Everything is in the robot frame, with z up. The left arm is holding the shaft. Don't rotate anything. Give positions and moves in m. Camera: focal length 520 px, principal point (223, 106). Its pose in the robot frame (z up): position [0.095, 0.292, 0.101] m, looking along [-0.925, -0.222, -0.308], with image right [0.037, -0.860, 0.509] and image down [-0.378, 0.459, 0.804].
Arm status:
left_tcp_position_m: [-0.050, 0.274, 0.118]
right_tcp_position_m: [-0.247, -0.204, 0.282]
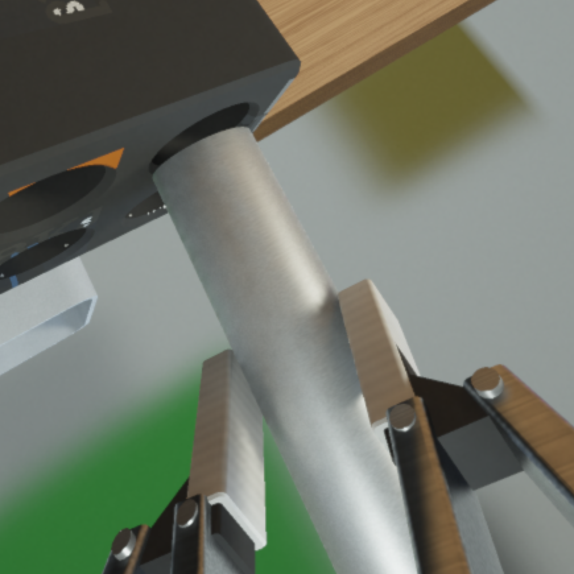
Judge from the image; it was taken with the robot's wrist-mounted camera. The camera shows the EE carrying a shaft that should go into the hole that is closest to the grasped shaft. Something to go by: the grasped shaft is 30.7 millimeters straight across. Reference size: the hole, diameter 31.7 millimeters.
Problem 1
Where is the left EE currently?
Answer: [-0.050, 0.274, 0.118]
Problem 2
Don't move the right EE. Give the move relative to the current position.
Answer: [0.000, 0.000, 0.000]
